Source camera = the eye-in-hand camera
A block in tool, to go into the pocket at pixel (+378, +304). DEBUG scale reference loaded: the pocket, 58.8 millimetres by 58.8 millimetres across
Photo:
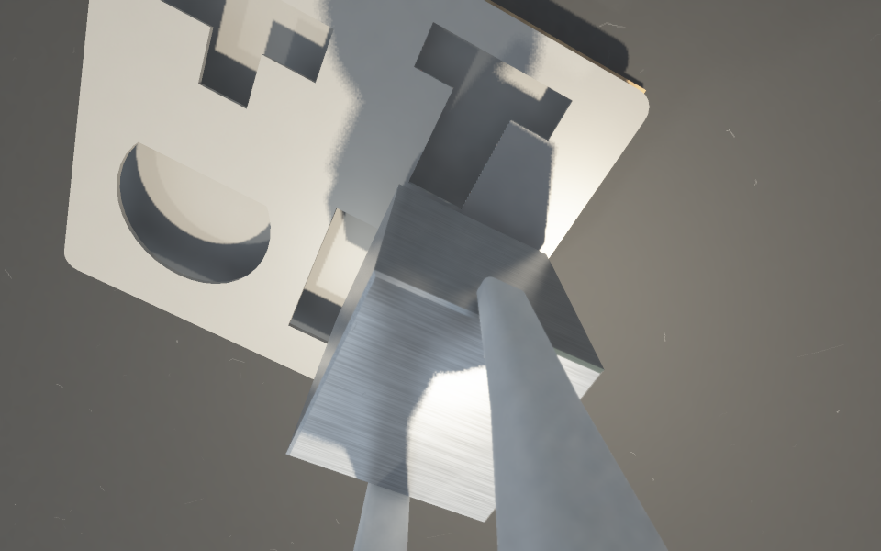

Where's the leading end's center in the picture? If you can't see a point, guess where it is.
(438, 285)
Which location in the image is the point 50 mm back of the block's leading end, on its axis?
(437, 371)
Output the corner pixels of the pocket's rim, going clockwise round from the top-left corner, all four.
(336, 207), (480, 280), (414, 385), (288, 325)
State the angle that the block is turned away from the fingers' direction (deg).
0 degrees
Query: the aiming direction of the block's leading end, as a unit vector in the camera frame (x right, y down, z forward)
[0.00, -0.43, 0.90]
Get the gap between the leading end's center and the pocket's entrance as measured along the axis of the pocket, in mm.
9 mm
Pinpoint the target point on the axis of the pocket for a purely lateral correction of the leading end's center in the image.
(373, 316)
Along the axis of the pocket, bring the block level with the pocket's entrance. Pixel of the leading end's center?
(441, 274)
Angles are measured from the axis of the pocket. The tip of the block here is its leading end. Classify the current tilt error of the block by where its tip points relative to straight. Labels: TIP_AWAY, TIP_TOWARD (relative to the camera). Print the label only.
TIP_AWAY
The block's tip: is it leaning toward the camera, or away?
away
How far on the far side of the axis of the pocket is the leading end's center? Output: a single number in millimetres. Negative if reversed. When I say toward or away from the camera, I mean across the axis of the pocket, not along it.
-22
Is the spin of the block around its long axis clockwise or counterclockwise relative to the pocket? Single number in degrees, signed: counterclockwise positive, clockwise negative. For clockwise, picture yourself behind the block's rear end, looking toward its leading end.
0
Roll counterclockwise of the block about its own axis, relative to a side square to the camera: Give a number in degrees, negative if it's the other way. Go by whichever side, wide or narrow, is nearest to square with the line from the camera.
-26
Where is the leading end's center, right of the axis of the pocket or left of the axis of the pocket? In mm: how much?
right, 18 mm
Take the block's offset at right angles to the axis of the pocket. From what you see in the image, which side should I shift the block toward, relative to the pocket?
The left
